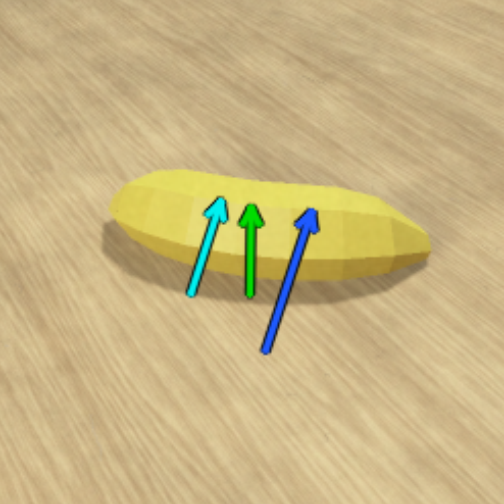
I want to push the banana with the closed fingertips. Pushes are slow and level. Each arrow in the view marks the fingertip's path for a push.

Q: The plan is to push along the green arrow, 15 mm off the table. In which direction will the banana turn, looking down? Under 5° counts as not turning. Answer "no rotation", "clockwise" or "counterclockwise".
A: no rotation
